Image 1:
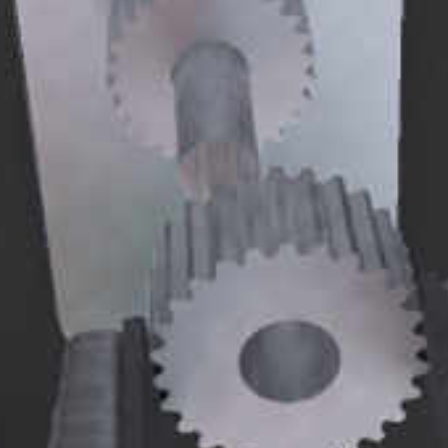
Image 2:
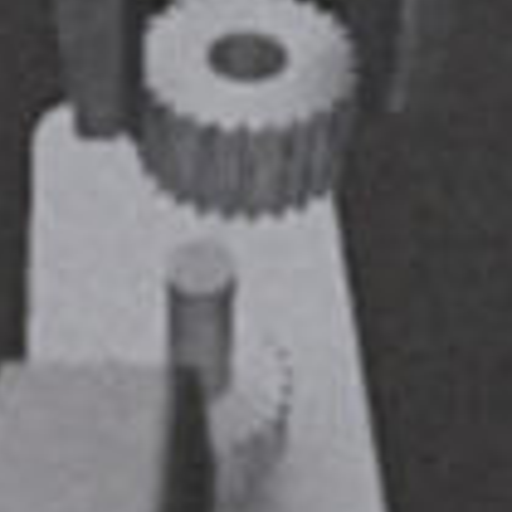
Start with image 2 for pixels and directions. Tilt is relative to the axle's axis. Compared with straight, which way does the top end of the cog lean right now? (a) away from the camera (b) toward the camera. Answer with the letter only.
a
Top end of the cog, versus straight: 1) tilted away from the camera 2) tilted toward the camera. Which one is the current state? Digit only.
1
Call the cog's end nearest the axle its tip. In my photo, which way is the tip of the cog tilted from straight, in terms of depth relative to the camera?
Toward the camera
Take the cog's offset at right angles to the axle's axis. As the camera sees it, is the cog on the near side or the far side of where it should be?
the far side
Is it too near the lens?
No
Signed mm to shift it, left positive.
5.0 mm
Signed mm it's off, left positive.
-5.0 mm
